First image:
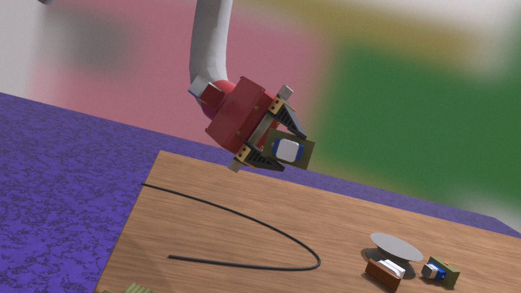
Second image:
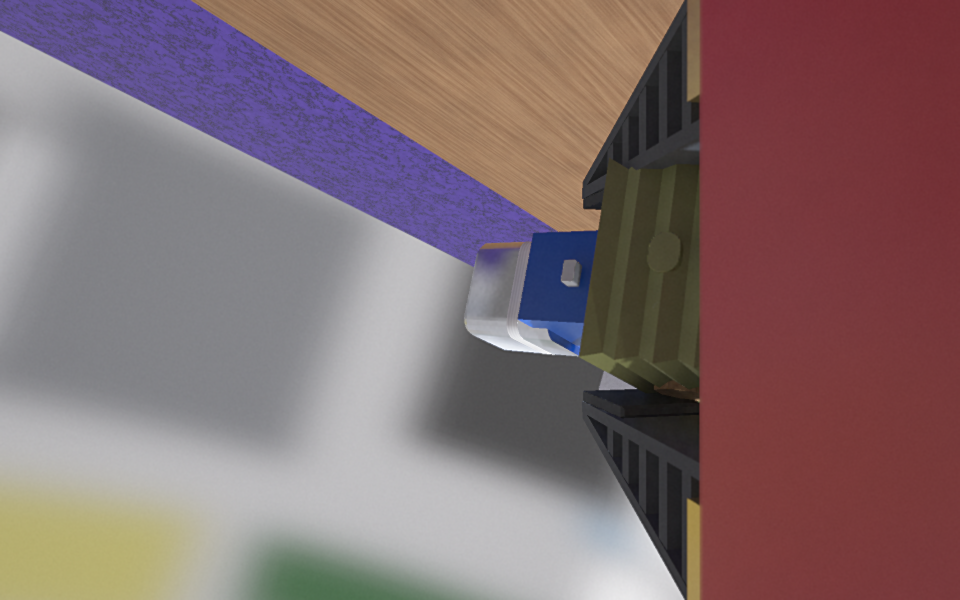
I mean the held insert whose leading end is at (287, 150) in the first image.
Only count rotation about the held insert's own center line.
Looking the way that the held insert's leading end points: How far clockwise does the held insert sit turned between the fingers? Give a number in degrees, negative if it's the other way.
17.1

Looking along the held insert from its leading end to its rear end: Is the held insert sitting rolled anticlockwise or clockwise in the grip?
Anticlockwise

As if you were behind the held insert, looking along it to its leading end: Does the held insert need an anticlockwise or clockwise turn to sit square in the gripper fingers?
Anticlockwise

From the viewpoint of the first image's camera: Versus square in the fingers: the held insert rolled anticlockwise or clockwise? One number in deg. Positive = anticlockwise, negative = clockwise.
17.1

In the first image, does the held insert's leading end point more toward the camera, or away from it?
Toward
